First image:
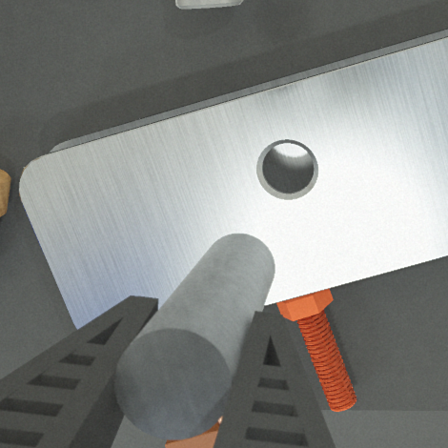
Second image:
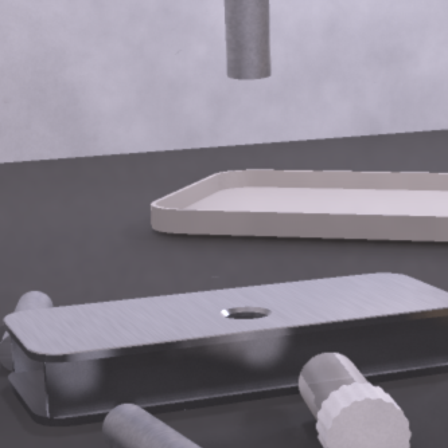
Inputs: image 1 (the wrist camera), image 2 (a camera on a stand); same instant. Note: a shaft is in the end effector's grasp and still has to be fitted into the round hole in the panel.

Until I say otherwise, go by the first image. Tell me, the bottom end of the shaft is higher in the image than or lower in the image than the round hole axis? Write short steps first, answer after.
Tip at (239, 268), round hole at (287, 170)
Gap along the axis ≈ 81.4 mm
Pushed straight in, it lands at (276, 173)
Its miss has a component of 3.1 px toward the bottom of the picture
Scale that way ≈ 3.32 px/mm
Offset = 3.1 / 3.32 = 0.9 mm
=> Lower
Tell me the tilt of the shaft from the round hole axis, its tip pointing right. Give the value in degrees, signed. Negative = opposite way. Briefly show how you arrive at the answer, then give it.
Tip at (239, 268)
50 mm back along its center line: (199, 339)
If it were straight, that would be at (194, 382)
The difference has a component of 6.4 px right
At about 6.73 px/mm, that's 6.4 / 6.73 = 1.0 mm
Its rear end leans asin(1.0 / 50) = 1° that way, so its tip points left
=> -1
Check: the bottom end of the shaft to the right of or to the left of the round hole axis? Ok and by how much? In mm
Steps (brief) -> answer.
Tip at (239, 268), round hole at (287, 170)
Gap along the axis ≈ 81.4 mm
Pushed straight in, it lands at (276, 173)
Its miss has a component of 10.9 px left
Scale that way ≈ 3.41 px/mm
Offset = 10.9 / 3.41 = 3.2 mm
=> 3.2 mm left
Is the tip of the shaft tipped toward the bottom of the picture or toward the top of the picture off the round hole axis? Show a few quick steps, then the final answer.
Tip at (239, 268)
50 mm back along its center line: (199, 339)
If it were straight, that would be at (194, 382)
The difference has a component of 42.1 px toward the top of the picture
At about 6.11 px/mm, that's 42.1 / 6.11 = 6.9 mm
Its rear end leans asin(6.9 / 50) = 8° that way, so its tip points toward the bottom of the picture
=> Down
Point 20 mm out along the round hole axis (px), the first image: (281, 187)
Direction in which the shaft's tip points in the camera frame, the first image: [-0.03, -0.17, 0.99]
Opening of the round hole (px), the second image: (246, 312)
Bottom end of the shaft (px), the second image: (249, 75)
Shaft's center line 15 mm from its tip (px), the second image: (247, 29)
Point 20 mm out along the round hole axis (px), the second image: (244, 256)
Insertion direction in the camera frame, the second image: [0.02, 0.96, 0.27]
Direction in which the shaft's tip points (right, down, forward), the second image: [0.02, 0.92, 0.40]
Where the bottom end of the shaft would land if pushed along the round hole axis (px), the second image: (255, 311)
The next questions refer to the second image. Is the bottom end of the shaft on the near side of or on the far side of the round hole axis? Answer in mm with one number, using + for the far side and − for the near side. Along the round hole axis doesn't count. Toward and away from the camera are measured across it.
1.2
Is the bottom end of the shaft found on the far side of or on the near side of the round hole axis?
Far side
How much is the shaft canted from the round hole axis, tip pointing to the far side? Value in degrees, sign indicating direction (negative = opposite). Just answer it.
8
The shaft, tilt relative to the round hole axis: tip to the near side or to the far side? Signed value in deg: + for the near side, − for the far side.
-8
